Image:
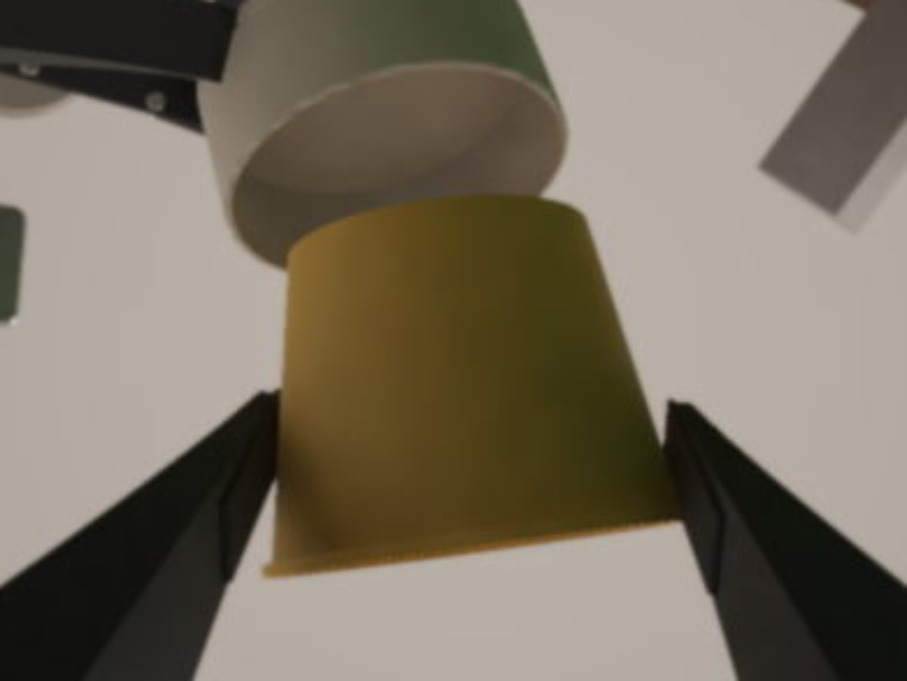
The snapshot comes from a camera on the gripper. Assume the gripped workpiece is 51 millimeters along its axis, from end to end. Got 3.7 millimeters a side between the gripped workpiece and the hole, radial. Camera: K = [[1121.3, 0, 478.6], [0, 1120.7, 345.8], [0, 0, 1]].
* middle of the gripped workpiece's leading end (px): (439, 246)
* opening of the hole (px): (401, 185)
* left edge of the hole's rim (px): (240, 236)
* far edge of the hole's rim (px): (427, 264)
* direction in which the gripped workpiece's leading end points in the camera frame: [-0.13, -0.97, 0.19]
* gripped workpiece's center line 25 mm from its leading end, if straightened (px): (480, 374)
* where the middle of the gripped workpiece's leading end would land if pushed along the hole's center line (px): (419, 187)
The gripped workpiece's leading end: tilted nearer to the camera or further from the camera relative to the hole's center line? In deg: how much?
nearer, 14°
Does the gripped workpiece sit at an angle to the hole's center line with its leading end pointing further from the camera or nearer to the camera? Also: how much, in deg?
nearer, 14°
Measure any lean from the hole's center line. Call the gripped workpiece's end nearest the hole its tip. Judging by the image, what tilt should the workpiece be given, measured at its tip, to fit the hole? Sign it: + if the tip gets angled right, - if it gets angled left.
-10°
